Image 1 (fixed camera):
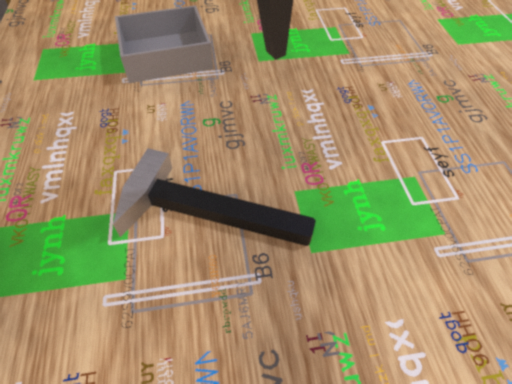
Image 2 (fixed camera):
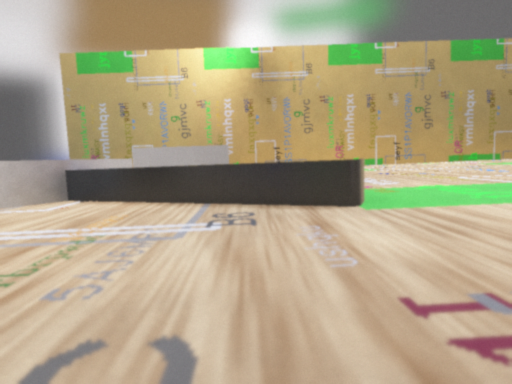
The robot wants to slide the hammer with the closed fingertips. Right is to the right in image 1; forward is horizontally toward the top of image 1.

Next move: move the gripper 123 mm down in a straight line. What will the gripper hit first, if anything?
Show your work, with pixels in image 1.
Path of the gripper's tip: (275, 54) to (269, 156)
Height above the table: 164 mm to 41 mm
Nothing is in the way.
Answer: Nothing
